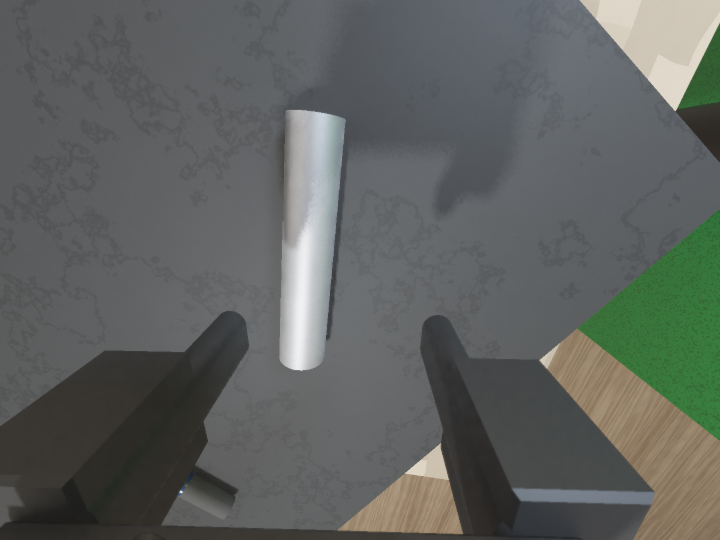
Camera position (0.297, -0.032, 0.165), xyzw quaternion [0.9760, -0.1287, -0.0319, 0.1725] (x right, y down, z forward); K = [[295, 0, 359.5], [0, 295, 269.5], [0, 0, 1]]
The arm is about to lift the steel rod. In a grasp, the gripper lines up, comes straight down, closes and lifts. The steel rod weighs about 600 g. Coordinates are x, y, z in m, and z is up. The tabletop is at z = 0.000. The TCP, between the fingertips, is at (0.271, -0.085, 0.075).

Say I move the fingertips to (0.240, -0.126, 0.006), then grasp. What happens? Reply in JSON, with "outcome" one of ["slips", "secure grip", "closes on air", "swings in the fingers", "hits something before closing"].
{"outcome": "swings in the fingers"}
